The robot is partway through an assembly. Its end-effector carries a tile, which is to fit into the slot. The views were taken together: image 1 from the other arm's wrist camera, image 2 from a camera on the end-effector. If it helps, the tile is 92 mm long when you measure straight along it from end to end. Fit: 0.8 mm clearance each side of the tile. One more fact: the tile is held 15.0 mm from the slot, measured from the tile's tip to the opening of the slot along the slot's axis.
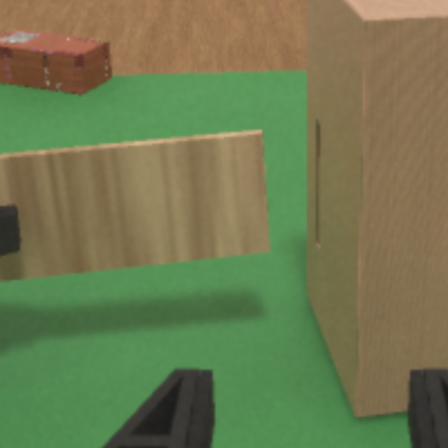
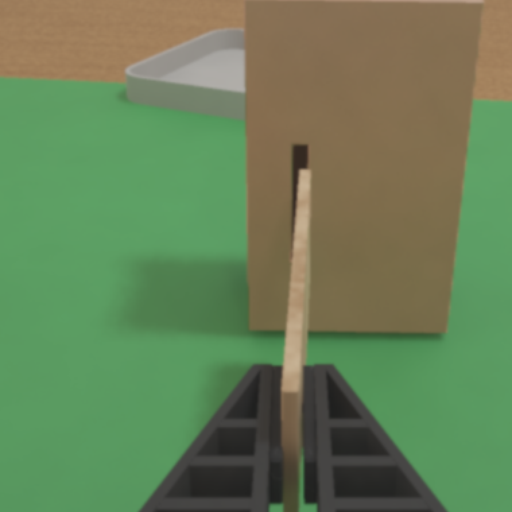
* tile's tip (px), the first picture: (266, 192)
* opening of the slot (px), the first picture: (317, 185)
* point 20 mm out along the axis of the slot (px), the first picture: (247, 190)
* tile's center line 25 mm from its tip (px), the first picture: (176, 201)
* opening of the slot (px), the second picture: (299, 205)
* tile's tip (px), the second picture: (305, 228)
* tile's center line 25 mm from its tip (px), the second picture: (302, 274)
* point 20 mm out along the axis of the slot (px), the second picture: (299, 235)
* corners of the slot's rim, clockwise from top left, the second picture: (292, 145), (308, 145), (306, 261), (291, 260)
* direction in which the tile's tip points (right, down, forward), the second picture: [0.04, -0.47, 0.88]
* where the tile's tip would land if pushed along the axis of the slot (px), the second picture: (304, 205)
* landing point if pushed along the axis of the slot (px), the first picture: (318, 187)

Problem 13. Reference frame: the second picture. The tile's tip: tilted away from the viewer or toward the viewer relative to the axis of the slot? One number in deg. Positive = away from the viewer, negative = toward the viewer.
-2

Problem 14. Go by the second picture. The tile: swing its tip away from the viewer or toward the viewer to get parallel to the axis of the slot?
away

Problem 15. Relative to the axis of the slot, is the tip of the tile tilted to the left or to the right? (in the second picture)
right

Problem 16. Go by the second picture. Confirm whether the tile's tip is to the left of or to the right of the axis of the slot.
right

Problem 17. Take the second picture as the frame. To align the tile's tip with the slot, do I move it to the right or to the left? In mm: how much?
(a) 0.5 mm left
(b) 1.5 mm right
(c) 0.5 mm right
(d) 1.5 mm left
d
